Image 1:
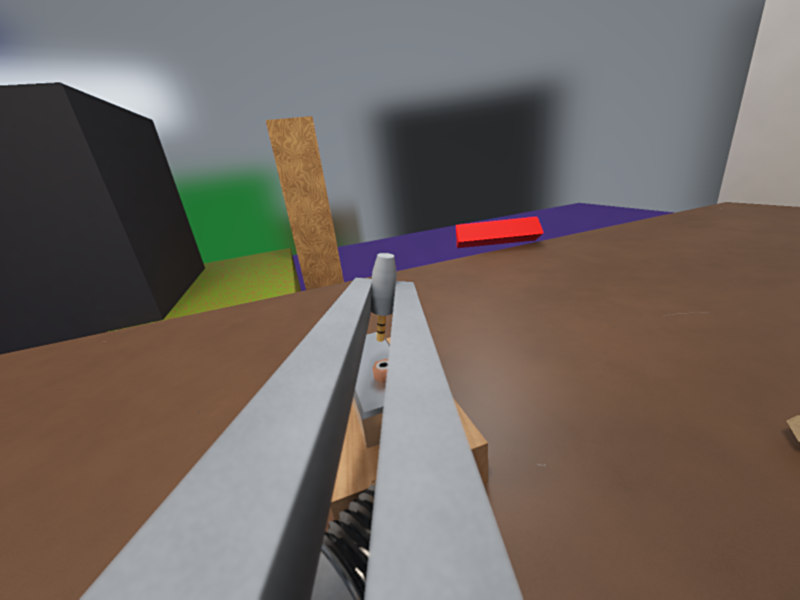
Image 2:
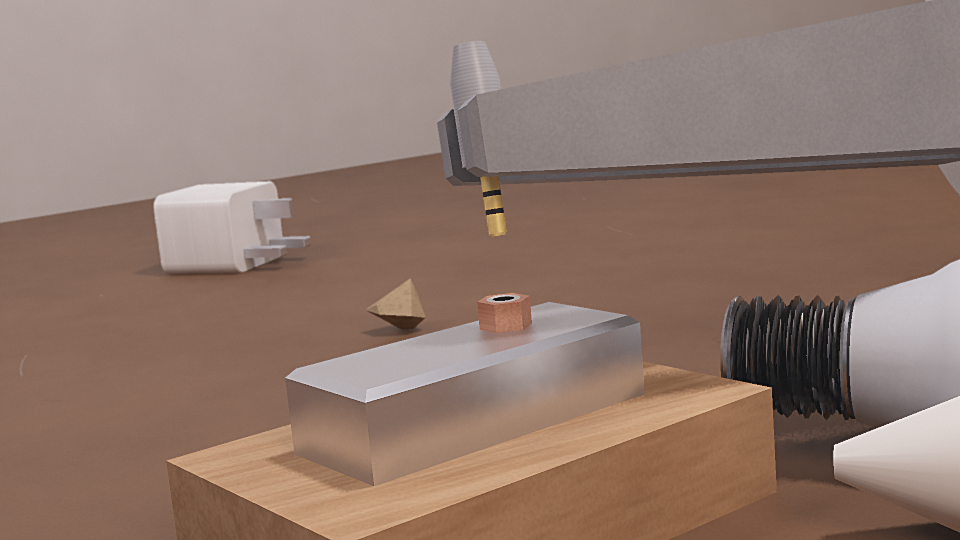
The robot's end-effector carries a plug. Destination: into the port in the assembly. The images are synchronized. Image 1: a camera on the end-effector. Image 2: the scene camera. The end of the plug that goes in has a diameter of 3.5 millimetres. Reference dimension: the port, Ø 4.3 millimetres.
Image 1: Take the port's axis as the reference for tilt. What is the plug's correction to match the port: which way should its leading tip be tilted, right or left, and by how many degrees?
Right, 11 degrees
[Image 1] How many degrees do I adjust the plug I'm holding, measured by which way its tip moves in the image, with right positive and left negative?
11°
